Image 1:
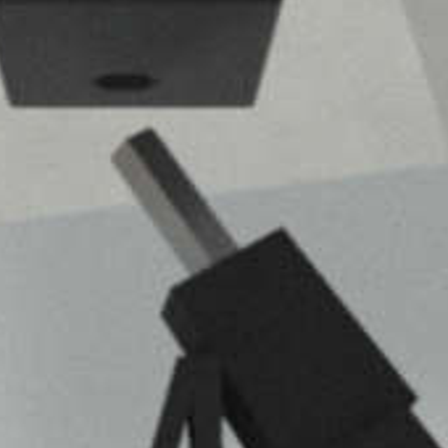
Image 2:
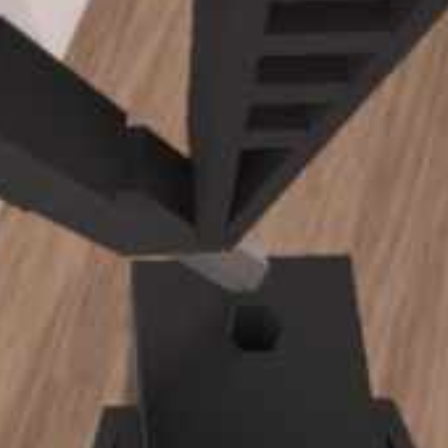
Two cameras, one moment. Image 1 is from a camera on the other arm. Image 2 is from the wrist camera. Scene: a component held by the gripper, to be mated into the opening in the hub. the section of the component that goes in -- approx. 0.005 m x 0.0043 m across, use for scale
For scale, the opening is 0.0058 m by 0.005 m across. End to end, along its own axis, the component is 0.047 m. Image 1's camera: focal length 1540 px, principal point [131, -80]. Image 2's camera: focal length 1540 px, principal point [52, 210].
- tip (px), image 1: [133, 145]
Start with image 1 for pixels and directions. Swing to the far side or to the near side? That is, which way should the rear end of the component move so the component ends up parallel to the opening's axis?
far side
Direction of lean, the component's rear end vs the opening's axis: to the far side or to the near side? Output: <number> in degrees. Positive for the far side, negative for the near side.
-11
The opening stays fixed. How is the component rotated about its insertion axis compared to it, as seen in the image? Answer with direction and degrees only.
clockwise 14 degrees
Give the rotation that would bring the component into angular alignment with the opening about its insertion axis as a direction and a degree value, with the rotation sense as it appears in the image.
anticlockwise 14 deg
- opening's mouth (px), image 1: [125, 82]
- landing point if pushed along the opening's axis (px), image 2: [243, 293]
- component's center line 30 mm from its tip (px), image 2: [71, 160]
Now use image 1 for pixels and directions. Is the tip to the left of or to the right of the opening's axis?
right
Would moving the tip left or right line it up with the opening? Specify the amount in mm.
left, 0.7 mm
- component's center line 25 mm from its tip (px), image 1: [313, 401]
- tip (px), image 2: [246, 269]
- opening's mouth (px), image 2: [254, 328]
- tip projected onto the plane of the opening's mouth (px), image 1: [133, 95]
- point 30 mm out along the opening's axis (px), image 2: [288, 137]
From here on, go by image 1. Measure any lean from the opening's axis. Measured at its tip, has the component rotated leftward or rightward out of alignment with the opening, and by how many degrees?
Leftward, 33°
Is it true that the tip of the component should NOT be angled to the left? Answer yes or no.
yes
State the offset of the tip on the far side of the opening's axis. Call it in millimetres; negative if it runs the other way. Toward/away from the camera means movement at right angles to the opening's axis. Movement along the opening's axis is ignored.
3.9
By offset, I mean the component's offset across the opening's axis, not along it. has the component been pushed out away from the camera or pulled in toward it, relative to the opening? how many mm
pushed out away from the camera, 3.9 mm
